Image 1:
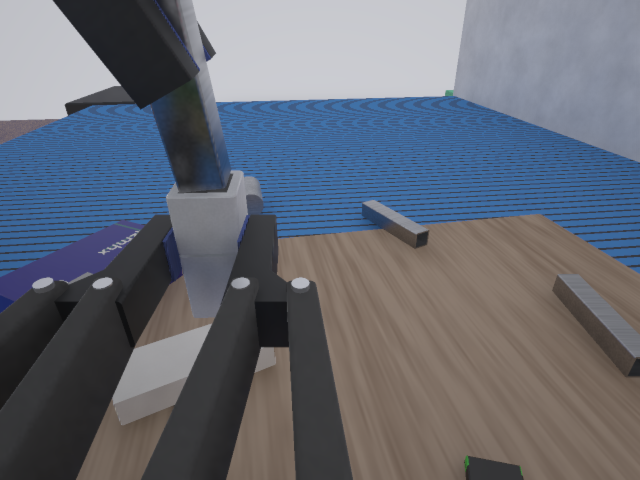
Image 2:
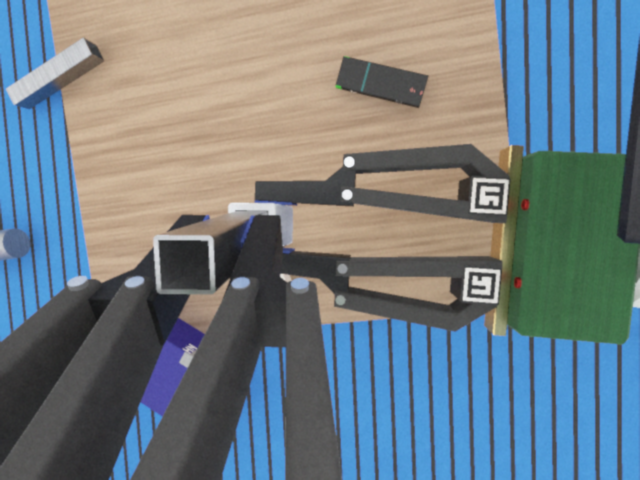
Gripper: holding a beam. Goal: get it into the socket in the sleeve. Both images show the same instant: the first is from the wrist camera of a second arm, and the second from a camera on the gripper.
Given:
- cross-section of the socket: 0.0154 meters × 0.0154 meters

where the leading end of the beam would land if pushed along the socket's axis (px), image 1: (206, 183)
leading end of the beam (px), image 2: (251, 227)
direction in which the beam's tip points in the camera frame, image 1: [0.08, 0.82, 0.57]
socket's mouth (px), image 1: (206, 182)
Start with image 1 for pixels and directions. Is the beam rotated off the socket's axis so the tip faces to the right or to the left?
right
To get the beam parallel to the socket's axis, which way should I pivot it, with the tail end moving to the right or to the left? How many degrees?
right, 6 degrees
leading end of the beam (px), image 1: (206, 180)
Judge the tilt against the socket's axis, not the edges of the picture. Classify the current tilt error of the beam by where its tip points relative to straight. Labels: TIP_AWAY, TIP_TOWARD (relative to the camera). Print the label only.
TIP_AWAY
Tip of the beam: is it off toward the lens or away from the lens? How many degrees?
Away from the lens, 2°
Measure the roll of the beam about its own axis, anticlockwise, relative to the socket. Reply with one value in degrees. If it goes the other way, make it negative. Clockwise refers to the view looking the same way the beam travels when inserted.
0
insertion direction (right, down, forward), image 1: [0.00, 0.85, 0.53]
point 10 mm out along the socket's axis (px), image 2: (245, 228)
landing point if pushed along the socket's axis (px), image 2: (251, 227)
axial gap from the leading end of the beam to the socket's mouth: 1.1 mm
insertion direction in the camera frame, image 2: [0.09, -0.06, 0.99]
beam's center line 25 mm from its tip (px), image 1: (184, 102)
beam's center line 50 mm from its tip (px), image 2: (218, 246)
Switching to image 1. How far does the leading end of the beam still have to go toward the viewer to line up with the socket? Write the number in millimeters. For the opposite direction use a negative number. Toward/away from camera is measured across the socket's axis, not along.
-0.1
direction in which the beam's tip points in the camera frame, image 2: [0.04, -0.15, 0.99]
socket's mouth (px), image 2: (251, 227)
